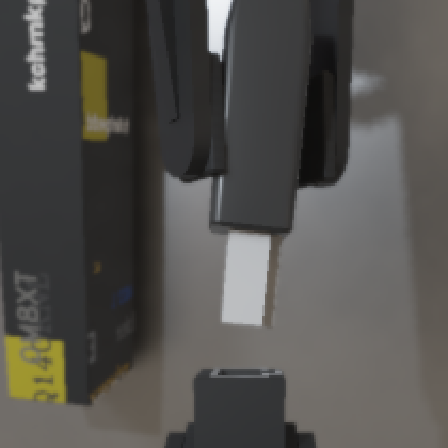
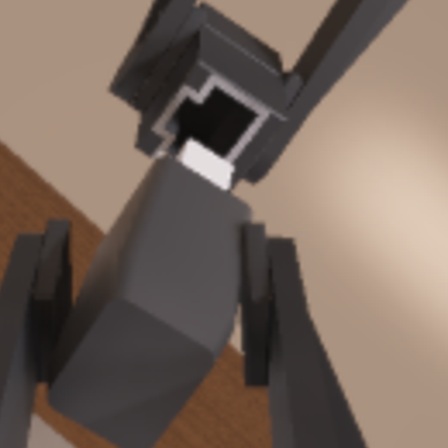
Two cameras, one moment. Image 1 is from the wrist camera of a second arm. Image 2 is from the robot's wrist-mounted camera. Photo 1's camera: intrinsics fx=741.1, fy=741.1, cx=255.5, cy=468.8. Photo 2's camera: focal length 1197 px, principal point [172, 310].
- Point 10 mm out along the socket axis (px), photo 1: [240, 311]
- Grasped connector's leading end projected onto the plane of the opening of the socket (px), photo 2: [189, 162]
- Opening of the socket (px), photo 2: [210, 135]
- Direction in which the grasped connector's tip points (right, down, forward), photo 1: [-0.10, 0.97, 0.22]
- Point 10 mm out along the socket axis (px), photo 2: [209, 165]
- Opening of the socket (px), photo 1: [240, 372]
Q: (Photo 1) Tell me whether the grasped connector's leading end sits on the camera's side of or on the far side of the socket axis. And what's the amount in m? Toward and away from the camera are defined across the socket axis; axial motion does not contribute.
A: Far side, 0.0049 m
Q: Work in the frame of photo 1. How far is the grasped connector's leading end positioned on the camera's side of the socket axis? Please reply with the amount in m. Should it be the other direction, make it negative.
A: -0.0049
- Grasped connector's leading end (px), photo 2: [187, 187]
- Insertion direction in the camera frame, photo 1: [0.00, 0.98, 0.22]
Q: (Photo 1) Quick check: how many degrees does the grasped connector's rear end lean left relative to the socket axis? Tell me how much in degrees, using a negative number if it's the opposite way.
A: -6
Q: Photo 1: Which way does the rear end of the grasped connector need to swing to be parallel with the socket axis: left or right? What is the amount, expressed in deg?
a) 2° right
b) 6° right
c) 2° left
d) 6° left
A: d
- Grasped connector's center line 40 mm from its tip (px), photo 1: [263, 70]
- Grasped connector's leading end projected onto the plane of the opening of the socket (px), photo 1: [240, 369]
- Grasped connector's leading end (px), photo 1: [240, 324]
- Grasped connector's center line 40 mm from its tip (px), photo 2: [143, 333]
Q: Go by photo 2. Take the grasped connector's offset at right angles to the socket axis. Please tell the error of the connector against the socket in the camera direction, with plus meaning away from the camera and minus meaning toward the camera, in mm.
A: +4.2 mm
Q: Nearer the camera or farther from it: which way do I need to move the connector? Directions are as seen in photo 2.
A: Nearer the camera.
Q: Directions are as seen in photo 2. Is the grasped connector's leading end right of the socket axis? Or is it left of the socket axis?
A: Left
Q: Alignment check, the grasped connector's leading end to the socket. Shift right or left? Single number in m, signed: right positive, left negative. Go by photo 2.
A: 0.0026
